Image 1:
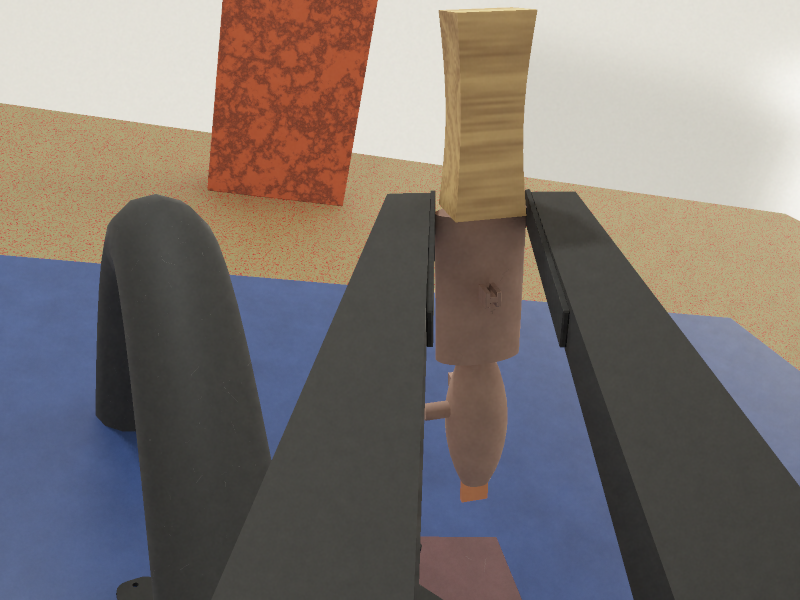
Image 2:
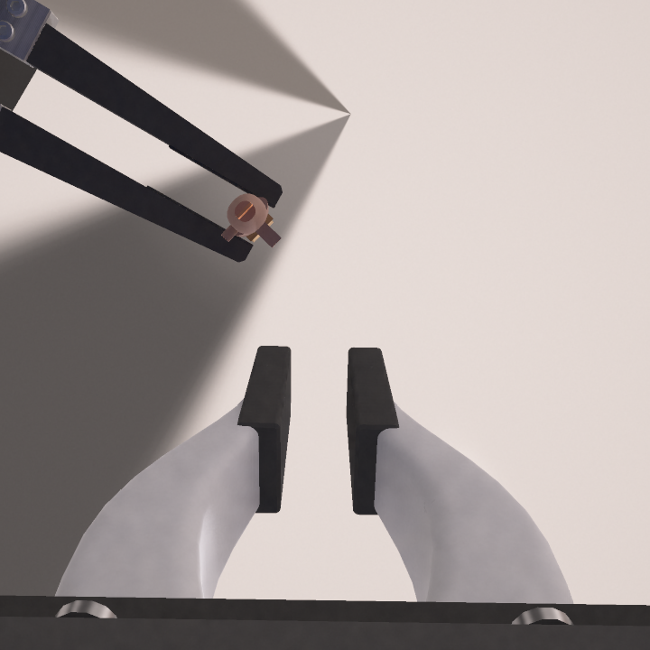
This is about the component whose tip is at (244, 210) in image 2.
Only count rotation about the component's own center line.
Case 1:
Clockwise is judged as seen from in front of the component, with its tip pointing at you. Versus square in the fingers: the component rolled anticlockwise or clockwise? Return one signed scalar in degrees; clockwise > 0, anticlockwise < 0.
+15
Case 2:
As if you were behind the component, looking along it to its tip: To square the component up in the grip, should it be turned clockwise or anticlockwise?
Clockwise
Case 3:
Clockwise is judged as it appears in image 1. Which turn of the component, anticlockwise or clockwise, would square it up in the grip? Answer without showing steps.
Clockwise
